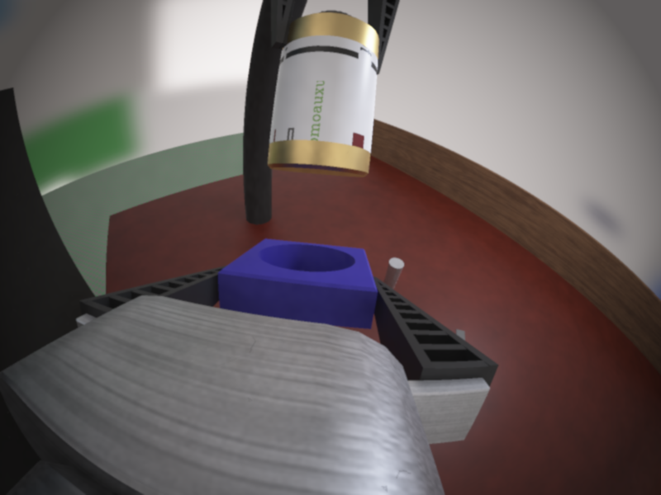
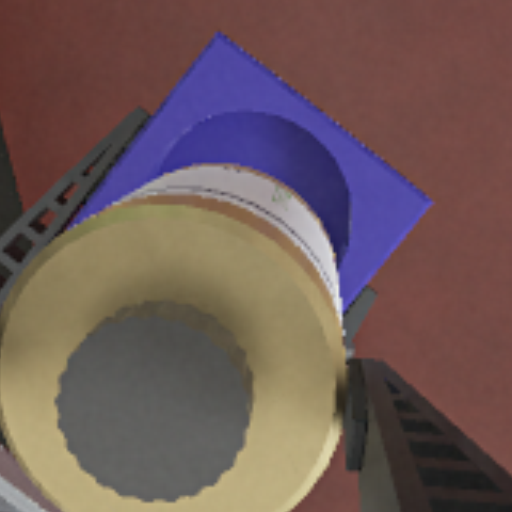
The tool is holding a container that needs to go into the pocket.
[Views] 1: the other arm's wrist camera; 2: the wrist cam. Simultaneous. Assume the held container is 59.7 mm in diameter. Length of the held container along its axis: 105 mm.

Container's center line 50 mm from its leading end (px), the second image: [194, 328]
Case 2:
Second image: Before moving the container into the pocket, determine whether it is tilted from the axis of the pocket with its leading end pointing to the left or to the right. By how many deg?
Left, 0.1 degrees
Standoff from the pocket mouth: 54 mm
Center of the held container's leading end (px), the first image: [317, 172]
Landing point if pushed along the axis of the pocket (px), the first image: [310, 260]
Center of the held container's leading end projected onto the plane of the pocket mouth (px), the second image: [235, 247]
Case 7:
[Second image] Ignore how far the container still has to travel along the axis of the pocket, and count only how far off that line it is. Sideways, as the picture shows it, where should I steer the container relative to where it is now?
Further right
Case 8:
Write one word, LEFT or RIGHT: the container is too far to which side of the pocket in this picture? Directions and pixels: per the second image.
LEFT
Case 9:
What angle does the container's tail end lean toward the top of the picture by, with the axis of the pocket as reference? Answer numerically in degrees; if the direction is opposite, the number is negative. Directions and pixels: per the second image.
0.2
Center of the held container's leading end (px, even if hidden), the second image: [217, 281]
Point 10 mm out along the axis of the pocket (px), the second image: [243, 221]
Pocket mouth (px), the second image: [245, 217]
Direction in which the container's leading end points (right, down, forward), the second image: [0.03, -0.16, 0.99]
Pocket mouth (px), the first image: [307, 255]
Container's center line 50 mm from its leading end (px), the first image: [325, 93]
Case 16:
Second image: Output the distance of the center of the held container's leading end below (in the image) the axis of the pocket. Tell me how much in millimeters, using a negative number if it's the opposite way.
9
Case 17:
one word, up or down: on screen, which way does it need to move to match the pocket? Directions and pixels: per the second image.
up
